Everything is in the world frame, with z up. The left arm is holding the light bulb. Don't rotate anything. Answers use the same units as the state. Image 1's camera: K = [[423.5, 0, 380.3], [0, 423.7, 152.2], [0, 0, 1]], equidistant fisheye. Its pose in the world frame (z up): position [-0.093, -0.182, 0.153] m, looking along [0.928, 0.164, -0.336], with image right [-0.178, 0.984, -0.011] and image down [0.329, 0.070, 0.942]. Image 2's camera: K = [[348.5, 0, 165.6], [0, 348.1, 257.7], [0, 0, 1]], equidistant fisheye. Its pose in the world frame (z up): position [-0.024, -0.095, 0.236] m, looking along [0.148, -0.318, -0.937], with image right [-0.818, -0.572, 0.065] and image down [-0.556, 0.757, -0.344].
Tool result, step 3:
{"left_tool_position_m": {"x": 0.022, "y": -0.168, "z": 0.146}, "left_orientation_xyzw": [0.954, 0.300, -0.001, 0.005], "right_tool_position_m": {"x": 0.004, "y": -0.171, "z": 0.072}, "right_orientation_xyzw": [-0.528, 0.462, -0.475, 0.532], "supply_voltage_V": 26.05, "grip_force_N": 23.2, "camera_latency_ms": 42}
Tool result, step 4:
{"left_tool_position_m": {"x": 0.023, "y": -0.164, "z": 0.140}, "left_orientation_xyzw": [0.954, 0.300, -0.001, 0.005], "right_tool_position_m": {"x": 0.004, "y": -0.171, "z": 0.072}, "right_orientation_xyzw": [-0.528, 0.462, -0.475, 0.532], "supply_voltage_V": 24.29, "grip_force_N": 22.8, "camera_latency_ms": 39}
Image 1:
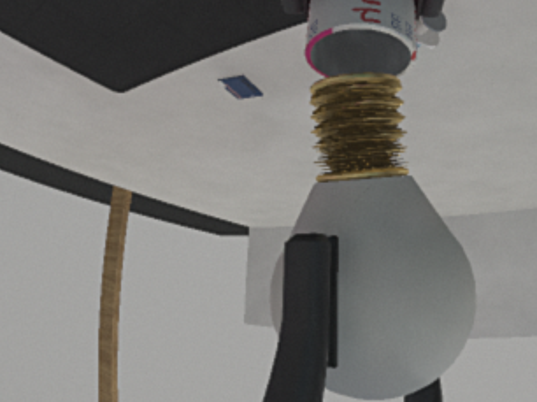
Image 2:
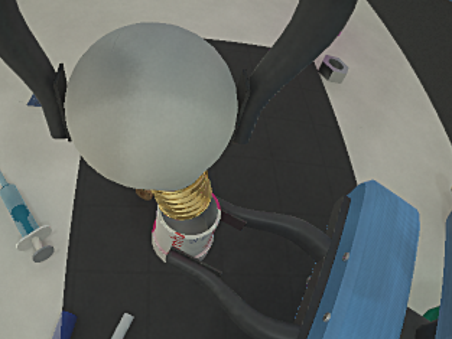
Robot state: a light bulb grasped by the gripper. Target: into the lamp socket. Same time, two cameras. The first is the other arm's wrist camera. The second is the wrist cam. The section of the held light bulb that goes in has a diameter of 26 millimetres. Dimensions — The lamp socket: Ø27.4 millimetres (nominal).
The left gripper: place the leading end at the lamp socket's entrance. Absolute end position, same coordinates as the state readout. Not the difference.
{"x": 0.019, "y": -0.163, "z": 0.134}
